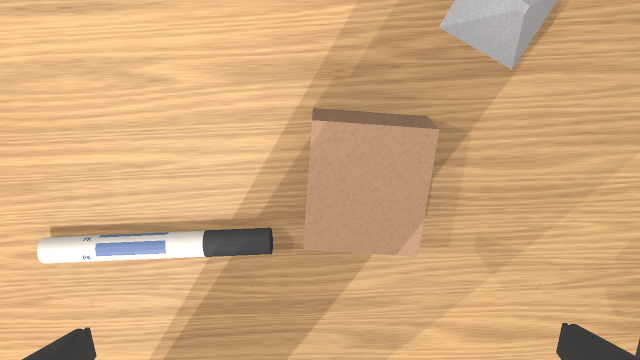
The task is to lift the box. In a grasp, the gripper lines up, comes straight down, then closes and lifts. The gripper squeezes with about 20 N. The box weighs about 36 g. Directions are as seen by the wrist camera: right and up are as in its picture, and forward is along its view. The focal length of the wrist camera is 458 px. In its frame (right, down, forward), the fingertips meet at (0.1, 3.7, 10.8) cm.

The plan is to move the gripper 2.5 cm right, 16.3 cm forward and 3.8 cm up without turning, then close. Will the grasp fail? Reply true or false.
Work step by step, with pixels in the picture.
Open fingertips: (272, 180) and (457, 178)
Their height above the table: 0.4 cm
Way in: clear.
The fingers overlap it by 2.6 cm from their tips.
Width at the pads: 6.5 cm
Once gripped, the pads press on it about 5° from head-on.
Weight: about 36 g
Center of mass: (365, 182), 0.2 cm horizontally from the middle of where it's gripped
The pads can hold that.
Answer: false
